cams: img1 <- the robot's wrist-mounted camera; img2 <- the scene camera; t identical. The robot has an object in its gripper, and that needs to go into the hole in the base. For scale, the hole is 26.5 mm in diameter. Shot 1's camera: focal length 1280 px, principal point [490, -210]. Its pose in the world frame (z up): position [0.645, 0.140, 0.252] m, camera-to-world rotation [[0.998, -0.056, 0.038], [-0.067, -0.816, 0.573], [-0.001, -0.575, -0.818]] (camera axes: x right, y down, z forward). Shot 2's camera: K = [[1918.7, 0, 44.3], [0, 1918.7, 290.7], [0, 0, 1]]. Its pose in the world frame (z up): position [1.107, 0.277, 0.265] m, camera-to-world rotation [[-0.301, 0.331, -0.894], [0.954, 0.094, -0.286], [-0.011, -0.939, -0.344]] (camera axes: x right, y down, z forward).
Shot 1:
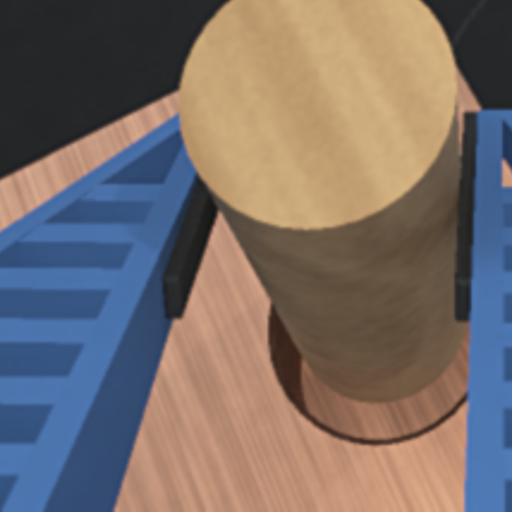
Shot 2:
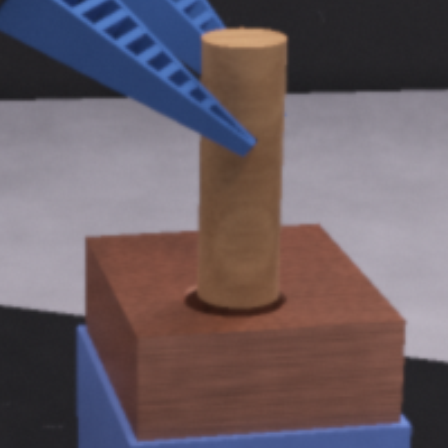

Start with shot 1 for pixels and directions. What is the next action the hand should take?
It's lined up and straight, so slide it straight in.
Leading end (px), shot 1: [381, 306]
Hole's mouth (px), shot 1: [381, 319]
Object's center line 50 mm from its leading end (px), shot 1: [342, 171]
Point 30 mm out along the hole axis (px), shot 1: [361, 250]
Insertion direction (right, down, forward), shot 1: [0.00, 0.57, 0.82]
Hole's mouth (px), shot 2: [233, 298]
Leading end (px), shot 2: [237, 293]
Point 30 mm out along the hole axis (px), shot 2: [236, 191]
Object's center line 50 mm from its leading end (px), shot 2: [242, 111]
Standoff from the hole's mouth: 1.5 mm
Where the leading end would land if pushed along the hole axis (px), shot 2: [237, 298]
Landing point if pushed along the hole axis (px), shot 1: [381, 309]
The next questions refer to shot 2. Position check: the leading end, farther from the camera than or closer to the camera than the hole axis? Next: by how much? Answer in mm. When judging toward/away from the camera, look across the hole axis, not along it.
Closer, 0.2 mm
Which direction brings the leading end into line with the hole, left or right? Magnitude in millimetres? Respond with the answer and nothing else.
Left, 1.1 mm
